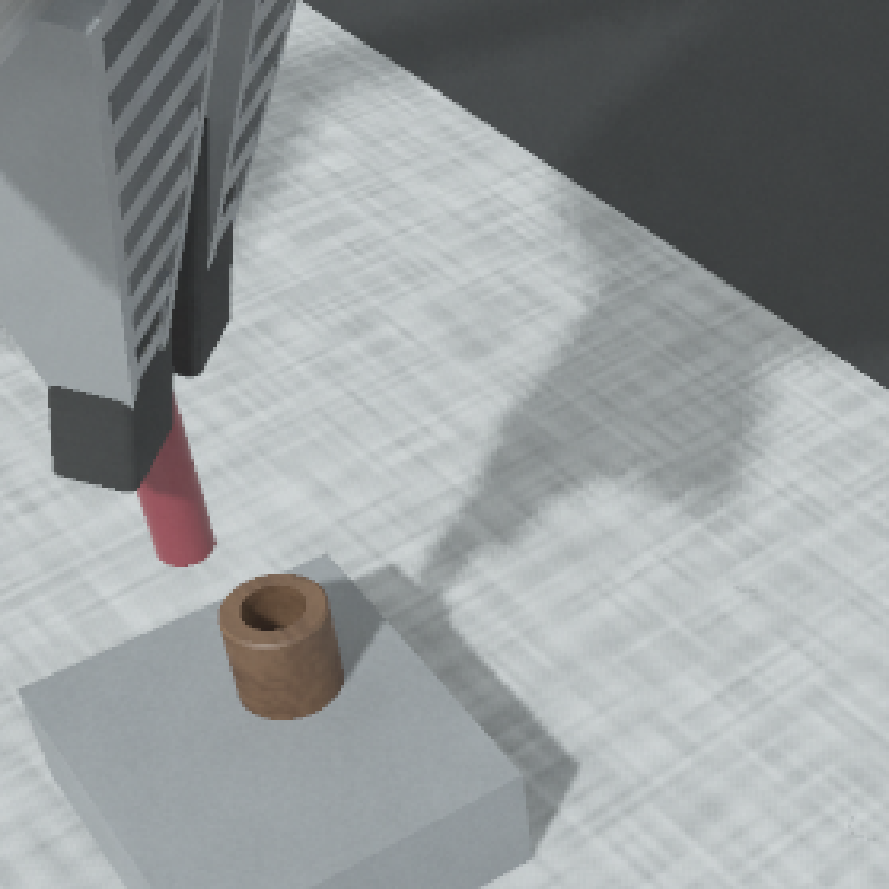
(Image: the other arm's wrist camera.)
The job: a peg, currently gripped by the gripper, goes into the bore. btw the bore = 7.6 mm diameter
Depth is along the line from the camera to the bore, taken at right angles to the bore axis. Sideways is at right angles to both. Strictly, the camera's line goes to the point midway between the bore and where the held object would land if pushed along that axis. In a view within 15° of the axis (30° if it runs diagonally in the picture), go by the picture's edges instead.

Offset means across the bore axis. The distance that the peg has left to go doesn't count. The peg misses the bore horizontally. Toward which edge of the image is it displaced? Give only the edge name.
left

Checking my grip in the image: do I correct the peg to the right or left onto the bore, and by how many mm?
Right, 7.3 mm

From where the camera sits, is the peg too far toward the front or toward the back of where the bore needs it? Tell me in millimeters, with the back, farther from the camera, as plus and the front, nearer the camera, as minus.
-10.8 mm

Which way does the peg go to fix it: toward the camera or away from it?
Away from the camera, 10.8 mm.
